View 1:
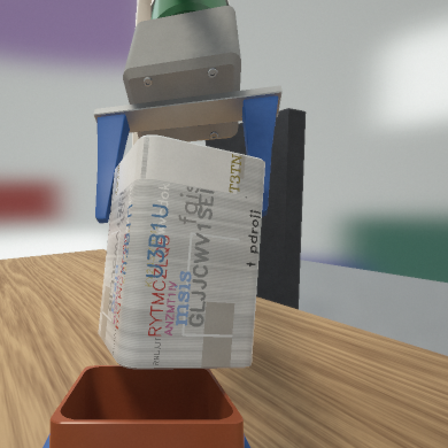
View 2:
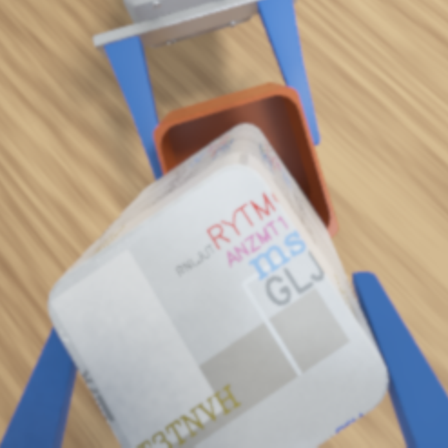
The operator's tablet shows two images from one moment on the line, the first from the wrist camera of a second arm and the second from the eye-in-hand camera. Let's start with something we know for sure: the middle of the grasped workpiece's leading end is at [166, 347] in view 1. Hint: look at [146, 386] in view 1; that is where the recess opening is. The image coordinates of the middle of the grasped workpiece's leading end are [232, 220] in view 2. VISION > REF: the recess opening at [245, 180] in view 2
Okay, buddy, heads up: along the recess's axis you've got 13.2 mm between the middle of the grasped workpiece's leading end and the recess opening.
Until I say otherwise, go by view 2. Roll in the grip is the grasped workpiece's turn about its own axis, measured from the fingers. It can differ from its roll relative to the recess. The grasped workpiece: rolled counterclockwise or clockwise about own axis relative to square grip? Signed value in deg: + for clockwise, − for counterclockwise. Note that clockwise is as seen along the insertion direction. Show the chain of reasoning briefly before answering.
Across its leading end, its midline runs from [173, 260] to [291, 180]
Square in the fingers, that would run from [161, 222] to [304, 218]
So it's rolled about 31° counterclockwise
Answer: -31
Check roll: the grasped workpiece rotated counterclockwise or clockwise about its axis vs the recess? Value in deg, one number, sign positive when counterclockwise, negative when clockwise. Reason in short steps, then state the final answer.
Across its leading end, its midline runs from [173, 260] to [291, 180]
Matched to the recess, that would run from [163, 239] to [301, 201]
So it's rolled about 18° counterclockwise
Answer: 18
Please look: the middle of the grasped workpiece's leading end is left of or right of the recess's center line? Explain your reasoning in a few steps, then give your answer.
Leading end at [232, 220], recess at [245, 180]
Gap along the axis ≈ 13.2 mm
Pushed straight in, it lands at [230, 209]
Its miss has a component of 14.8 px left
Scale that way ≈ 2.56 px/mm
Offset = 14.8 / 2.56 = 5.8 mm
Answer: Left
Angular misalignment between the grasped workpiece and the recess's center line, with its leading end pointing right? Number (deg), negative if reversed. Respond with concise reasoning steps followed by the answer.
Leading end at [232, 220]
50 mm back along its center line: [221, 278]
If it were straight, that would be at [241, 281]
The difference has a component of 19.1 px left
At about 3.83 px/mm, that's 19.1 / 3.83 = 5.0 mm
Its back end leans asin(5.0 / 50) = 6° that way, so its leading end points right
Answer: 6
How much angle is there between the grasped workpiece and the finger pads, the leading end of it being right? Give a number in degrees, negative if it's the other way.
6
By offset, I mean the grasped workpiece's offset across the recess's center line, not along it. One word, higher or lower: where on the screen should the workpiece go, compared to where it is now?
higher
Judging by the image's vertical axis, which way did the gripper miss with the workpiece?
Down
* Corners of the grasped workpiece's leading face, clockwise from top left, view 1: [97, 332], [194, 334], [256, 367], [121, 369]
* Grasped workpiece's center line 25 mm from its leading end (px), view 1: [171, 289]
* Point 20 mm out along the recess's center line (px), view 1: [146, 335]
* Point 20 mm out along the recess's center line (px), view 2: [249, 194]
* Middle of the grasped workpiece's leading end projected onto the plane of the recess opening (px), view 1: [167, 379]
